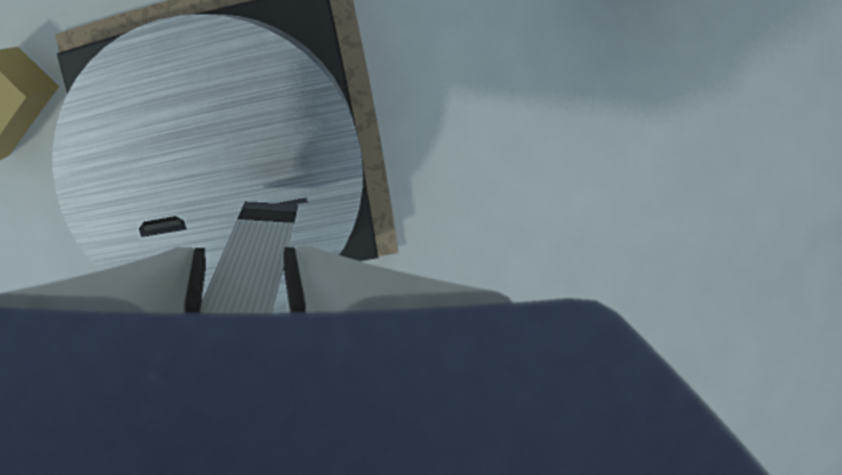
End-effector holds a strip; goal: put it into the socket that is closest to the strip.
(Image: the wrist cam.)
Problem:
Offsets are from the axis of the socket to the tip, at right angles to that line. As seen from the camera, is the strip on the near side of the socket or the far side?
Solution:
near

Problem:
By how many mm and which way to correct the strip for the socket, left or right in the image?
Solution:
2.3 mm right

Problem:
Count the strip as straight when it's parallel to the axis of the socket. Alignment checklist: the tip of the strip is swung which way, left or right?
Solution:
right

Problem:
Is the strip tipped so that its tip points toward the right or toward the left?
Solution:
Its tip points toward the right.

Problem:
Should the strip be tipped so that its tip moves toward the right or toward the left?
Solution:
Its tip should move toward the left.

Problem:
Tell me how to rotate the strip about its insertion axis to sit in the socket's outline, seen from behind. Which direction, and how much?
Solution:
Counterclockwise, 13 degrees

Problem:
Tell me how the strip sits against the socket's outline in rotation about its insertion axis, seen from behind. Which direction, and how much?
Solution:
Clockwise, 13 degrees

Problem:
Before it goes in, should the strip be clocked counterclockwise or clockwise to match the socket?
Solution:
counterclockwise

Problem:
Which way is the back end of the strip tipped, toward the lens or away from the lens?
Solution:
Away from the lens

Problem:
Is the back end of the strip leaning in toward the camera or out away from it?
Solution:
away
